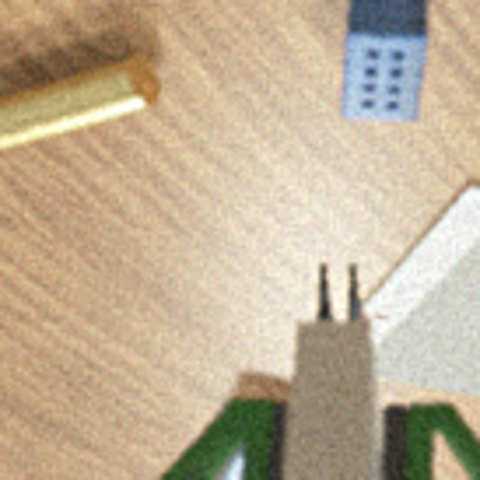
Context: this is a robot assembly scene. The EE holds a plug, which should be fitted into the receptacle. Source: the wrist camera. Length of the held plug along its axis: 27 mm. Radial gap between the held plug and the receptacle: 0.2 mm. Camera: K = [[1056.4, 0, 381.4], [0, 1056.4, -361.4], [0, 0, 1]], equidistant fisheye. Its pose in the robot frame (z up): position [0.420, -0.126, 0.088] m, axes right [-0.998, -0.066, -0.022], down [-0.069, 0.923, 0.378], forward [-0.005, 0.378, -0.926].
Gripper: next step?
Swing the plug's tail end 7° further from the camera, pivoting on its tip. Twist it 7° clockwise, as seen from its tail end. Move the plug 3.0 mm to the right and 3.3 mm nearer to the camera. Then guide it straight in.

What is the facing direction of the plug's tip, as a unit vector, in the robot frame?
[0.01, 0.12, -0.99]

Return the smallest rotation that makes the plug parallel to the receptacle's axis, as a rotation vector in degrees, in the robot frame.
[-7, 1, 0]

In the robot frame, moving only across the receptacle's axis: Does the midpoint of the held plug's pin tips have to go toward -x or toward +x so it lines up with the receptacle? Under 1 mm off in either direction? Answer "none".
-x

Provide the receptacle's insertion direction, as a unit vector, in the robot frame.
[0.00, 0.00, -1.00]

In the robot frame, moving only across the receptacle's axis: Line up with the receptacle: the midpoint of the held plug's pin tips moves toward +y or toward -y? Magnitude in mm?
3.4 mm -y

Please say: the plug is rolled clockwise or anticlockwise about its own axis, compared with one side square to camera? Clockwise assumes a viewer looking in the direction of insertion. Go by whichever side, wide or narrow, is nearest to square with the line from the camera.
Anticlockwise
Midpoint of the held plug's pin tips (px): (342, 291)
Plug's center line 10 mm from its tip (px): (338, 378)
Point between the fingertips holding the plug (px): (343, 410)
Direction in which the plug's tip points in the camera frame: [0.00, -0.27, 0.96]
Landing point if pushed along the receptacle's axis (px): (353, 101)
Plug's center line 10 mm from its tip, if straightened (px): (336, 385)
